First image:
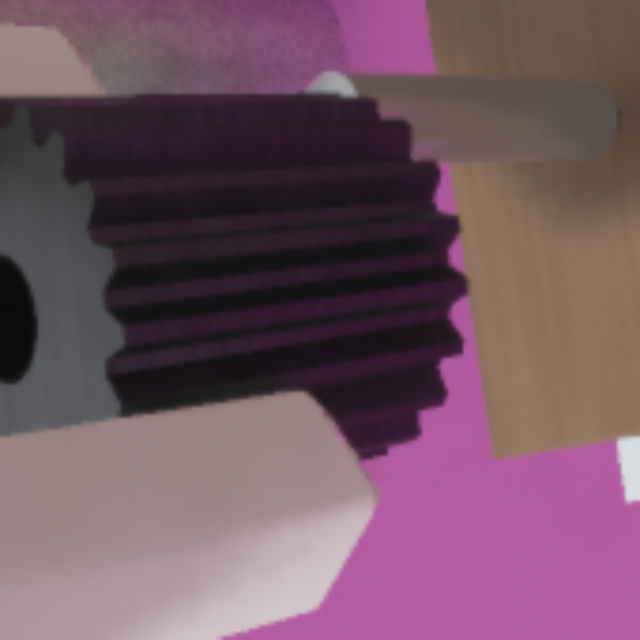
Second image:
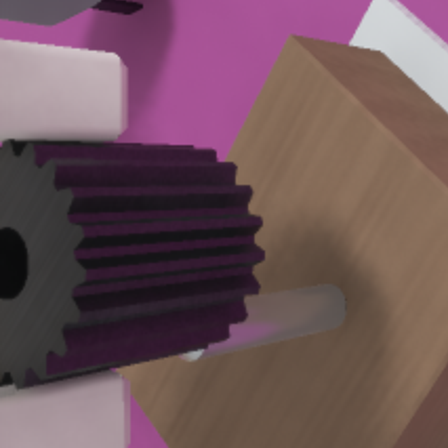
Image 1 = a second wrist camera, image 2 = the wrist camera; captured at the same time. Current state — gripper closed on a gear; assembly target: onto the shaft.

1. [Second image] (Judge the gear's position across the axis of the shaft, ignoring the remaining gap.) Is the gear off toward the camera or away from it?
toward
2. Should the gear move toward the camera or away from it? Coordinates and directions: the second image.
away
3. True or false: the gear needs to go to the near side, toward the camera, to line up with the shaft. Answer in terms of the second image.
False
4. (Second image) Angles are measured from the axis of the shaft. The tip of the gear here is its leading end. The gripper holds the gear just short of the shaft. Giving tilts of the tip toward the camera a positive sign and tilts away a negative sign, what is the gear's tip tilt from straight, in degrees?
-2°
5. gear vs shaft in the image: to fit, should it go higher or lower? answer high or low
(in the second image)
low
